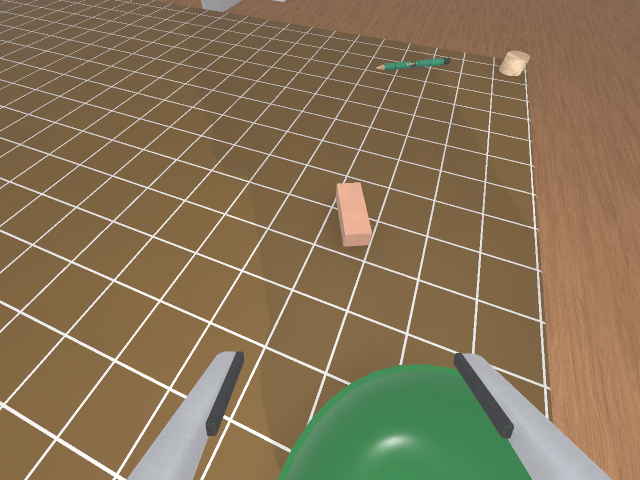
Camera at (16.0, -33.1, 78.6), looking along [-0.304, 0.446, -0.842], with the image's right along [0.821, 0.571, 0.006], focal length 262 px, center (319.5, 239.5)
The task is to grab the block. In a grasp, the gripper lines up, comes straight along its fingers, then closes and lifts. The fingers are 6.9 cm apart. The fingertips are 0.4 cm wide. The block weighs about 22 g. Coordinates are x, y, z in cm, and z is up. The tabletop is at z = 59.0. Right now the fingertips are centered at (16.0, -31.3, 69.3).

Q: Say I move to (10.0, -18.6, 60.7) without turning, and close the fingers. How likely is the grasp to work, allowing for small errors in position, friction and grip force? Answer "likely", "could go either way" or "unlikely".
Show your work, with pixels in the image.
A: Open fingertips: (317, 203) and (394, 204)
Their height above the table: 1.7 cm
Way in: clear.
The fingers overlap it by 0.5 cm from their tips.
Width at the pads: 2.2 cm
Once gripped, the pads press on it about 5° from head-on.
Weight: about 22 g
Center of mass: (352, 213)
The pads can hold that.
Answer: likely
